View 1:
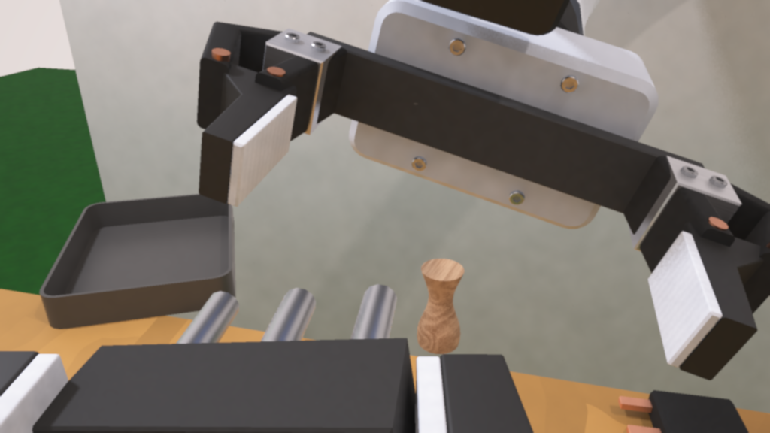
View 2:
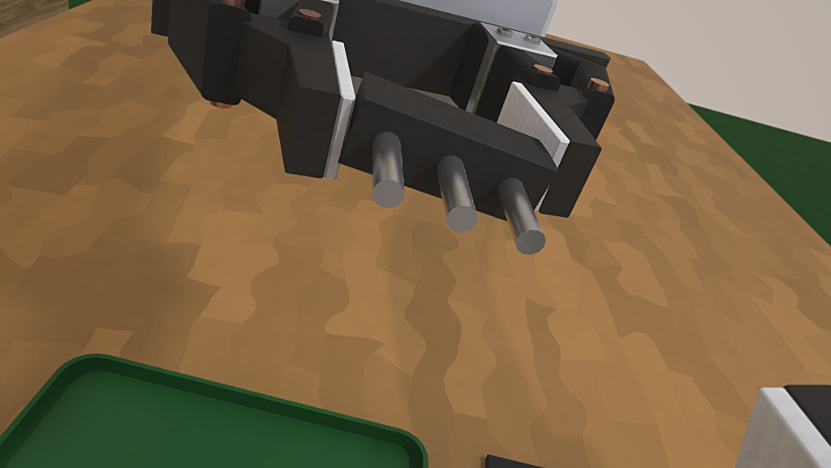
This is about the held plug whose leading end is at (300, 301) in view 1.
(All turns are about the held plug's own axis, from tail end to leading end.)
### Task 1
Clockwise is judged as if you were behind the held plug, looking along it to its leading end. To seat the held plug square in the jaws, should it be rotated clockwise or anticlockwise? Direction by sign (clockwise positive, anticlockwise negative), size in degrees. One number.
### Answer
7

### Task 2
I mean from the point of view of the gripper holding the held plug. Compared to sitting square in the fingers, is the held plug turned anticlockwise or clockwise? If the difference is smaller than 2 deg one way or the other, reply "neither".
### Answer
Anticlockwise

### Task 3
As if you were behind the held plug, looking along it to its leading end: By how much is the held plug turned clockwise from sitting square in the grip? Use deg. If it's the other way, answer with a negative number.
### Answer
-7
